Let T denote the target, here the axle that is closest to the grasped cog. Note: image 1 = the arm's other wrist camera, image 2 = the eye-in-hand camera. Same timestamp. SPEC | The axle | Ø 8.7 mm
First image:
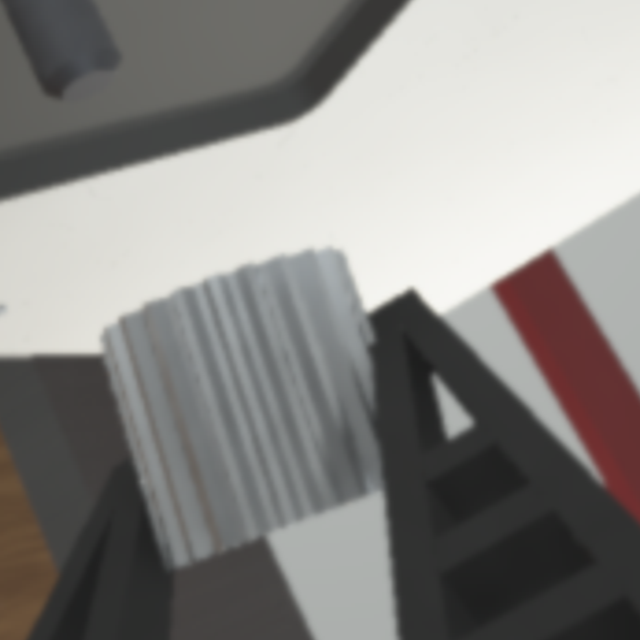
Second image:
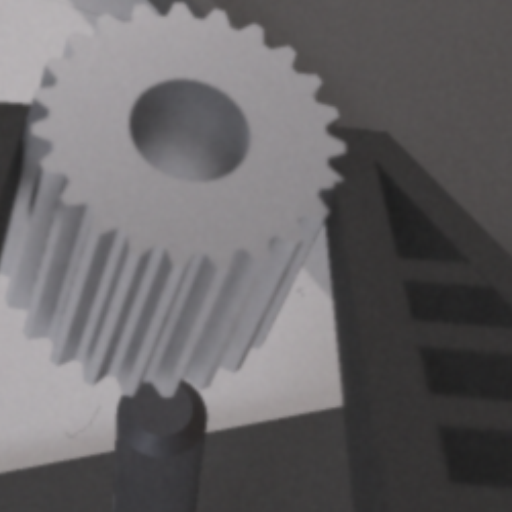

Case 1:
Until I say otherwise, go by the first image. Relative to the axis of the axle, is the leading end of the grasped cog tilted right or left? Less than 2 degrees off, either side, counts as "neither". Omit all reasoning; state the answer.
right
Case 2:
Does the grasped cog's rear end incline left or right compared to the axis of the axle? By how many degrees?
8 degrees left
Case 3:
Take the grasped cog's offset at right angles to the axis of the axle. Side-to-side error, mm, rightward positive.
3 mm
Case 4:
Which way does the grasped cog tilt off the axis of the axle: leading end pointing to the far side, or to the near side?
near side
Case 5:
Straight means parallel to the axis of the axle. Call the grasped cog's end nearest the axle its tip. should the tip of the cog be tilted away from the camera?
yes
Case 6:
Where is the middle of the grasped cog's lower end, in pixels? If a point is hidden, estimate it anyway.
[223, 295]
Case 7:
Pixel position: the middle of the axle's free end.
[88, 86]
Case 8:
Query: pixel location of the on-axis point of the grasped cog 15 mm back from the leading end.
[276, 457]
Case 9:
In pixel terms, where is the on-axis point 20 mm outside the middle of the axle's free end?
[173, 262]
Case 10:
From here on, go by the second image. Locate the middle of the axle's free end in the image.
[162, 408]
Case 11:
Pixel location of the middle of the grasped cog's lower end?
[140, 266]
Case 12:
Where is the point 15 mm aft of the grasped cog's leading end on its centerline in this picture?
[175, 170]
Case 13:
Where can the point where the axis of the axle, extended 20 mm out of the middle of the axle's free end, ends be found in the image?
[170, 305]
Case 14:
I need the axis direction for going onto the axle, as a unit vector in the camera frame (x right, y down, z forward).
[-0.01, 0.58, 0.81]
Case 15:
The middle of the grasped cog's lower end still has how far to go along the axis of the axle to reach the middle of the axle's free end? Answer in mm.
25 mm
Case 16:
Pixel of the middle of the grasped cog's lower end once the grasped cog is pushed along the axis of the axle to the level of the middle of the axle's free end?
[132, 400]
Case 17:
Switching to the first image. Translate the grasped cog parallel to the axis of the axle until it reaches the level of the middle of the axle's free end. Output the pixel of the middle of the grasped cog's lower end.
[113, 72]
